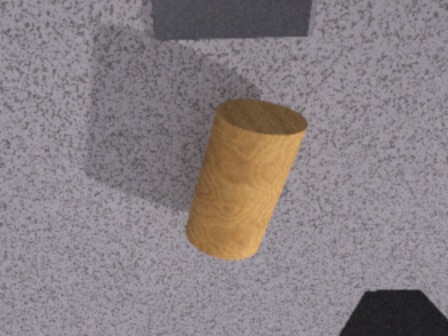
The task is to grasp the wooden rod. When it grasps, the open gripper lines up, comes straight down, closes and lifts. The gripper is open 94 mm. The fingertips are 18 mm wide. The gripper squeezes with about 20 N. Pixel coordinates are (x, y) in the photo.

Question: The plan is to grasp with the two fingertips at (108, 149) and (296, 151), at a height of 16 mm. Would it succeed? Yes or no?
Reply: Yes
